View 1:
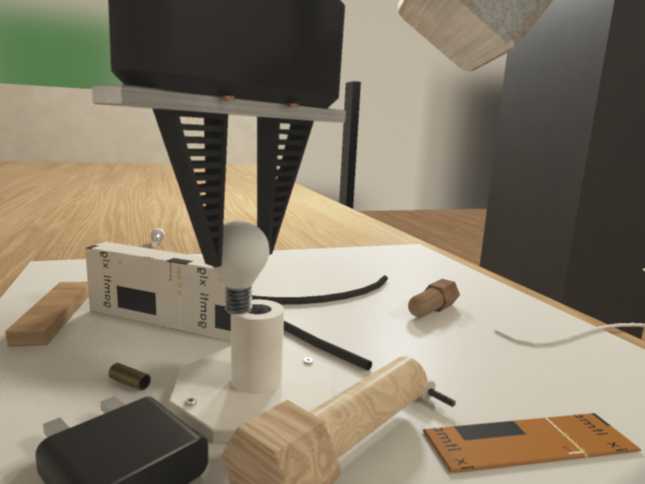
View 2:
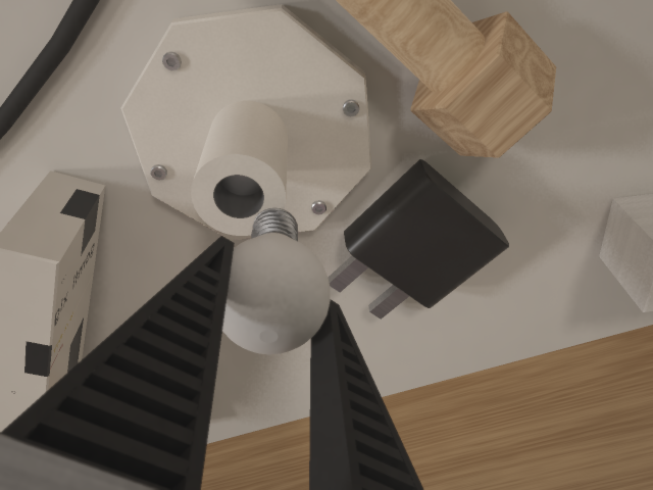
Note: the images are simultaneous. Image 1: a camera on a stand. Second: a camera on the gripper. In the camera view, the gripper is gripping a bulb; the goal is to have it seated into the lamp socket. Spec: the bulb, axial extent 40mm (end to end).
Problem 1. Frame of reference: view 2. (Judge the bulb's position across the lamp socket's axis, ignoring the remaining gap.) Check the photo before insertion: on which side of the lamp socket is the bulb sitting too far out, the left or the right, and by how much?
The right, 10 mm

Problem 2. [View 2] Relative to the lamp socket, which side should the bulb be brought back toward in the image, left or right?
Left

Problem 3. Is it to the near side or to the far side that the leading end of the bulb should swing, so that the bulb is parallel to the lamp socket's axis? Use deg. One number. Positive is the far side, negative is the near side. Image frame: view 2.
0.0

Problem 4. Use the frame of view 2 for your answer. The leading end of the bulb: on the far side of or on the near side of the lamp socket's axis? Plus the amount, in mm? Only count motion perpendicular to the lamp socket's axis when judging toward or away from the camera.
far side, 6 mm

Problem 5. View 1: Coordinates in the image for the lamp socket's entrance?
[257, 309]

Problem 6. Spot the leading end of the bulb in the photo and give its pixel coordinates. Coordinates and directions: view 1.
[238, 309]

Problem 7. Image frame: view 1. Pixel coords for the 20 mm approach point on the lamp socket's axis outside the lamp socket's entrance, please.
[258, 267]

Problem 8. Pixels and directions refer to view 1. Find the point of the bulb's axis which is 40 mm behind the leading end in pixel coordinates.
[239, 221]

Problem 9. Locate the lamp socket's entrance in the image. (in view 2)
[238, 197]

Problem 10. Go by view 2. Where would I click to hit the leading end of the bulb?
[275, 225]

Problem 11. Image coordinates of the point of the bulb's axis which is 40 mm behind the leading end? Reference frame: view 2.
[268, 335]

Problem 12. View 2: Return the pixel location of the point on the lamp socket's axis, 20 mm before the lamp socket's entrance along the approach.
[231, 241]

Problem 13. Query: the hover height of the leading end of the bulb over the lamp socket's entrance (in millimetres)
3 mm

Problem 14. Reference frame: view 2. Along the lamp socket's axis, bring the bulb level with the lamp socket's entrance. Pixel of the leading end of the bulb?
[275, 219]

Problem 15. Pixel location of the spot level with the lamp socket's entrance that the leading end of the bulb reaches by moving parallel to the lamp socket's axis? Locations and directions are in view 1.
[238, 316]

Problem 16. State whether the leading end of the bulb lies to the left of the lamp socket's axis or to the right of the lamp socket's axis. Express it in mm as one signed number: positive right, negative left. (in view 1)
-9

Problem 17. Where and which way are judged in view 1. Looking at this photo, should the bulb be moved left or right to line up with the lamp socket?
It should be moved right.
